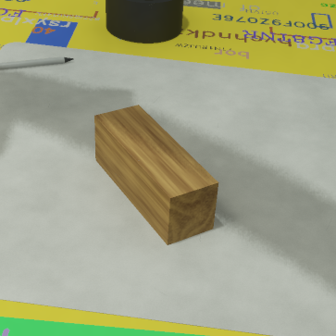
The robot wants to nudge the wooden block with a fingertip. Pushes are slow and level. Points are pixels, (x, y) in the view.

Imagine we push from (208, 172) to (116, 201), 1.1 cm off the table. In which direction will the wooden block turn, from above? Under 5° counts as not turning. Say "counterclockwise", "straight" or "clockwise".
clockwise
